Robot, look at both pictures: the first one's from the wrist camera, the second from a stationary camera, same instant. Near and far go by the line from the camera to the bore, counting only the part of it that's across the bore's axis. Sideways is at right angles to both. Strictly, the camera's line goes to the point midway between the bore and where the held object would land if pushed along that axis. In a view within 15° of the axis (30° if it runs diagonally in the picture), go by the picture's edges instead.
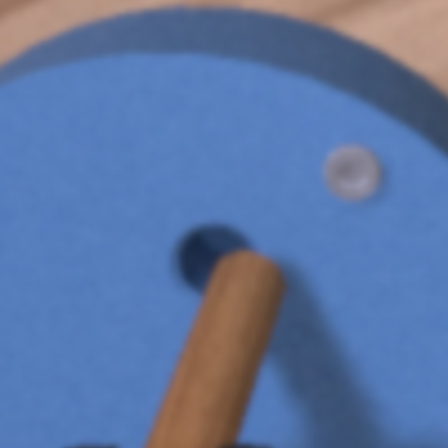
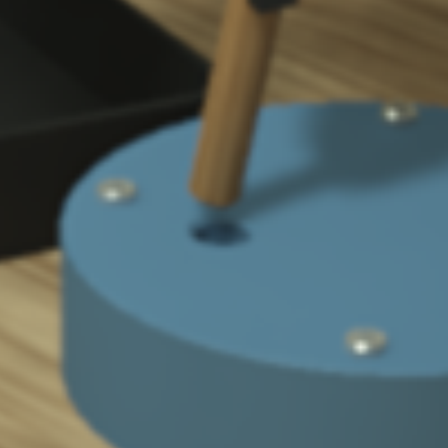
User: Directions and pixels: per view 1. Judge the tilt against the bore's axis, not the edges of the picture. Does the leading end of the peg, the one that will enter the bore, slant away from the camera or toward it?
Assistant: toward
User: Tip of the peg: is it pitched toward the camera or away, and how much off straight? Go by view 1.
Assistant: Toward, 10°
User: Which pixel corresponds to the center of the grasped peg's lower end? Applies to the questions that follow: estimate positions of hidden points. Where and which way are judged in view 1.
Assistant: (250, 279)
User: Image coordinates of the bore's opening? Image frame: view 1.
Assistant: (216, 266)
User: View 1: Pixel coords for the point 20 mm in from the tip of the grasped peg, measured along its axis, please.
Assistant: (214, 379)
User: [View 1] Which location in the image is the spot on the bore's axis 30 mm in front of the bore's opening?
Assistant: (170, 379)
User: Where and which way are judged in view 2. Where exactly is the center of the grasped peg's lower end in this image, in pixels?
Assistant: (213, 197)
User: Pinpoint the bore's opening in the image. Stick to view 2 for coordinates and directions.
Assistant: (222, 230)
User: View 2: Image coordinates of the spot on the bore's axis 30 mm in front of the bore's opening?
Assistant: (226, 58)
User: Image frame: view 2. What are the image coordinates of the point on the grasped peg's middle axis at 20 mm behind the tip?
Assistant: (237, 86)
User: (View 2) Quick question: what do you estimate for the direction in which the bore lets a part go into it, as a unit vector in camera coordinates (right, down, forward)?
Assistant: [-0.05, 0.89, 0.46]
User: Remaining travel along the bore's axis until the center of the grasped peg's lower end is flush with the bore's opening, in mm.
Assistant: 3.8 mm
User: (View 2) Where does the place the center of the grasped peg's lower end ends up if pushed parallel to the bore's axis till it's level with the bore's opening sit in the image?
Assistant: (212, 218)
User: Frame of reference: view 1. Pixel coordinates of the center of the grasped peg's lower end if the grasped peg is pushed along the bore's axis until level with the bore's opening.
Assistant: (254, 267)
